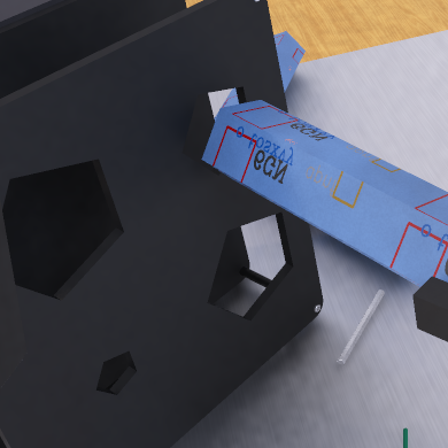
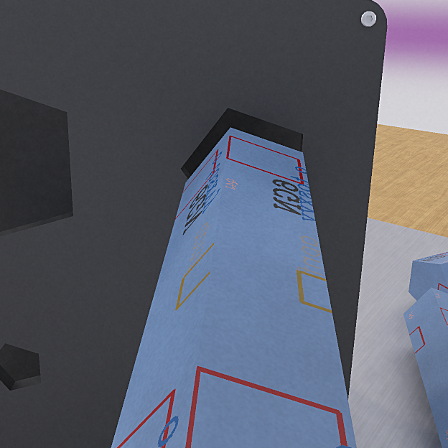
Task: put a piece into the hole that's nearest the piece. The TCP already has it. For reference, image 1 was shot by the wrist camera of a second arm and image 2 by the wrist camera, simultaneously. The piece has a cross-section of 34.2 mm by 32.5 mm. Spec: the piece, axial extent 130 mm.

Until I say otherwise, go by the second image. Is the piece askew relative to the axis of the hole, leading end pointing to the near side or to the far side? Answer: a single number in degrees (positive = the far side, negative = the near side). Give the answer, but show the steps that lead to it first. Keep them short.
If it were straight, the piece would be seen about 19° from end-on
It's seen about 25° from end-on
Its tail end leans 25 - 19 = 6° to the far side, so its leading end points to the near side
=> -6
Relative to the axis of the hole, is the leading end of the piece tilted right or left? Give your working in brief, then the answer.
Leading end at [248, 185]
50 mm back along its center line: [244, 286]
If it were straight, that would be at [253, 263]
The difference has a component of 10.1 px left
At about 4.9 px/mm, that's 10.1 / 4.9 = 2.1 mm
Its tail end leans asin(2.1 / 50) = 2° that way, so its leading end points right
=> right
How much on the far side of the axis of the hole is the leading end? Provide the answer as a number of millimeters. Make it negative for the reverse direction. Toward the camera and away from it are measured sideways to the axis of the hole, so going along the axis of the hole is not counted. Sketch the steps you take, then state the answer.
The second image: leading end at [248, 185], hole at [246, 170]
The first image: leading end at [236, 138], hole at [219, 129]
Let g be the gap along the axis, d the offset away from the second image's camera, and s the offset to the right in the second image
s ≈ 0.3 mm
In the second image it looks 4.2 mm out along the axis: 0.29 g + 0.96 d = 4.2
In the first image it looks 7.3 mm out along the axis: 0.71 g + 0.53 d + 0.47 s = 7.3
Solving: g = 8.8 mm, d = 1.7 mm
=> +1.7
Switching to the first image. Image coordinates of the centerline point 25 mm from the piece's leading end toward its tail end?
[281, 162]
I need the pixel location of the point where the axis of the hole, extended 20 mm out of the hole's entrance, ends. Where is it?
[254, 142]
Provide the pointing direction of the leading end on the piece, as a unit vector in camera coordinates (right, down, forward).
[-0.77, -0.39, 0.50]
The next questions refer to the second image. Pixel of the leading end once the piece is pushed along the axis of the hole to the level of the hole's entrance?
[248, 175]
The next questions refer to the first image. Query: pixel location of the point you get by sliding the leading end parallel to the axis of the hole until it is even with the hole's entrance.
[221, 132]
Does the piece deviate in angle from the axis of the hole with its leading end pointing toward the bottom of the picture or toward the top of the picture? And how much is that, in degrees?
6° up
